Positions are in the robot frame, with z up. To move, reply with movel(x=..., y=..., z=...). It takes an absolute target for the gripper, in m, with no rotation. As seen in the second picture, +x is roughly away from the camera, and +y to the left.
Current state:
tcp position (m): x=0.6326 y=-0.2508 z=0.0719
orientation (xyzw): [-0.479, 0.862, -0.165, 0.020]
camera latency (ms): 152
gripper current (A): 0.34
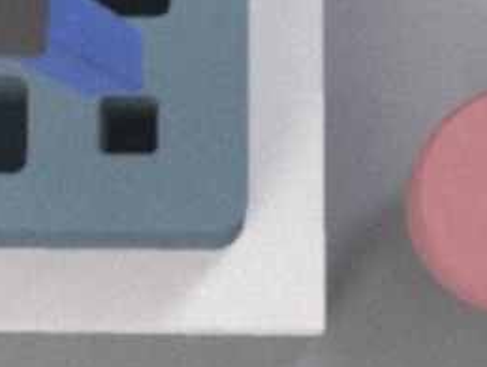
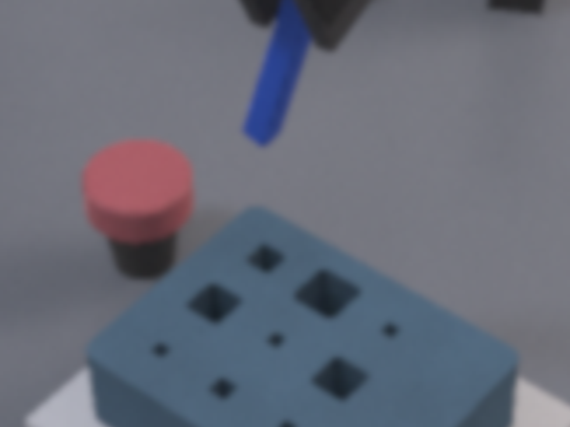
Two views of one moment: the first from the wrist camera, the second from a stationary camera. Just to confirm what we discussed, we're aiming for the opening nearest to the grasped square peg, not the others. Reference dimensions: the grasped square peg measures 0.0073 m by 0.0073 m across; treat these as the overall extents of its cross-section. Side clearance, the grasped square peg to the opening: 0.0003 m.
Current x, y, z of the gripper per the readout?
x=0.6326 y=-0.2508 z=0.0719
